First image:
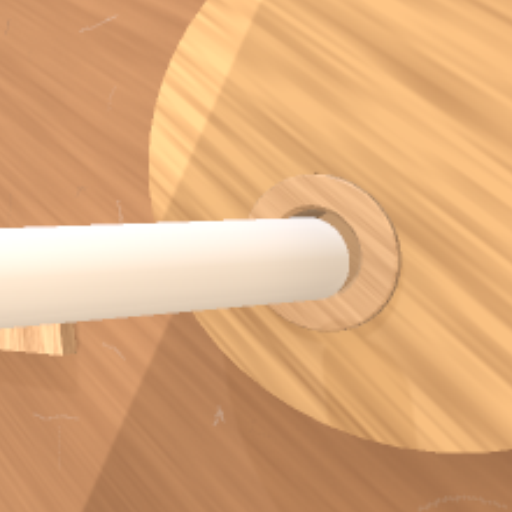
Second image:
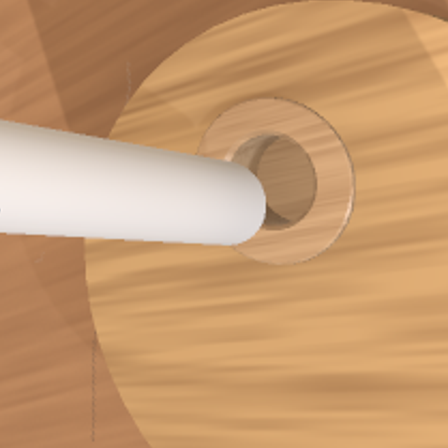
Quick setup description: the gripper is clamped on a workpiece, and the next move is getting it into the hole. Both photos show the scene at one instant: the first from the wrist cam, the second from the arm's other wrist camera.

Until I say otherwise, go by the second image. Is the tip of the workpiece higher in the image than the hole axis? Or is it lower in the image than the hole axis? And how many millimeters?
lower, 4 mm
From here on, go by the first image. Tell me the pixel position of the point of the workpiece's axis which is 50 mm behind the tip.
(116, 270)
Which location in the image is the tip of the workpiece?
(310, 258)
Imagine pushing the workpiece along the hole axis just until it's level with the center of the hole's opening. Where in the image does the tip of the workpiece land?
(339, 255)
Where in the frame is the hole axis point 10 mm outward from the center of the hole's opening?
(284, 255)
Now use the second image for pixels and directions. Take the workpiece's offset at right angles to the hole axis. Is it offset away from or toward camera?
Away
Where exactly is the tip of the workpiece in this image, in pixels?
(225, 202)
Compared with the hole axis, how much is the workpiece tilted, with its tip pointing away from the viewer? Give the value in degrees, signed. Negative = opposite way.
4.7
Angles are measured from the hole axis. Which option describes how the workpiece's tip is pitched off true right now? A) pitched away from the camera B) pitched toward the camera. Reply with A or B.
A
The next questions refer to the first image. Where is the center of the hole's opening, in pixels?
(312, 252)
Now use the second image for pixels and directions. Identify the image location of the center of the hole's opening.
(267, 179)
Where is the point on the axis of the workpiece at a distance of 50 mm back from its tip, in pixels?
(85, 186)
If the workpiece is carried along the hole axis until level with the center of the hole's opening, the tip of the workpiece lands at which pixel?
(251, 201)
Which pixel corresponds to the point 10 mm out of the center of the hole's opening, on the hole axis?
(241, 180)
